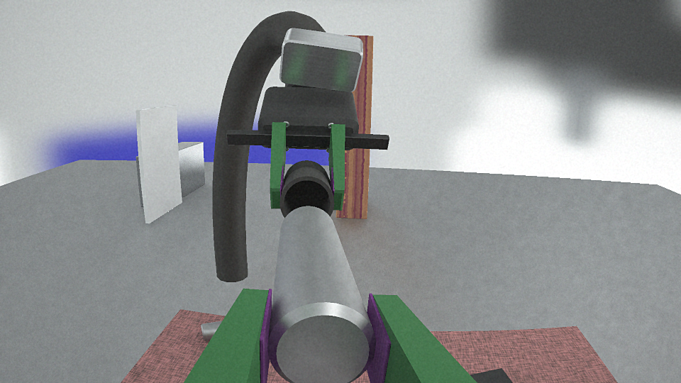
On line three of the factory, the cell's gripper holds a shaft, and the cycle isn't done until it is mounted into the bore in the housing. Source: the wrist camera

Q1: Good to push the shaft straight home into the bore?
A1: Yes. It's lined up and straight, so slide it straight in.
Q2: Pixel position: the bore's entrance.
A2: (307, 203)
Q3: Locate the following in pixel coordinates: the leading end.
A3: (307, 231)
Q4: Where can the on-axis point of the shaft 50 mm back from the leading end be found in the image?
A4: (313, 276)
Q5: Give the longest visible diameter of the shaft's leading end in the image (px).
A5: 45 px
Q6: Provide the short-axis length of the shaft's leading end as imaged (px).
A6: 43 px
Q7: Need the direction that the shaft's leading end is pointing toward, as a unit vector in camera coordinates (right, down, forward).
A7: [-0.11, -0.19, 0.98]
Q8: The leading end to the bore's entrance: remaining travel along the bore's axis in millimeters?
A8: Can't tell exactly when looking along the axis: roughly 36 to 60 mm. A side view would help.
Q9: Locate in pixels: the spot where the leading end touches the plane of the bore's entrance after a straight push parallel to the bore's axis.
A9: (307, 204)
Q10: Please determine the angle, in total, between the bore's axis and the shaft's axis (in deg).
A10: 1 degree
